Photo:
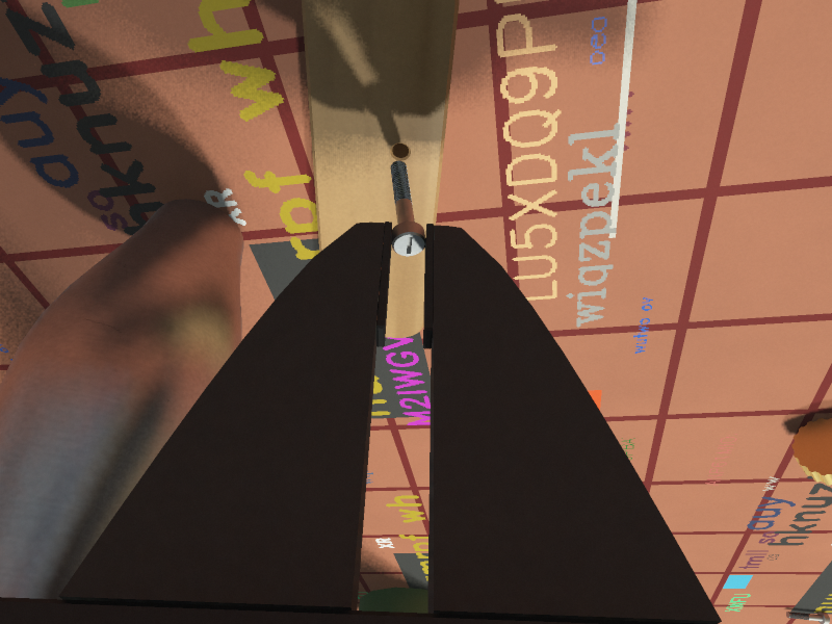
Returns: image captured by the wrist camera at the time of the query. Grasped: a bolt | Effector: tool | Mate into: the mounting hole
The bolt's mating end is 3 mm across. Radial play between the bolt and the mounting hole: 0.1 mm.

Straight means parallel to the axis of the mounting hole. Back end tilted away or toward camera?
away

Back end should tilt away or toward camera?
toward

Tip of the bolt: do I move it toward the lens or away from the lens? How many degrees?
Away from the lens, 4°

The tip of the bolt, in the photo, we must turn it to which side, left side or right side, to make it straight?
right

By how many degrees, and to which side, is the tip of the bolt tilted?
10° to the left
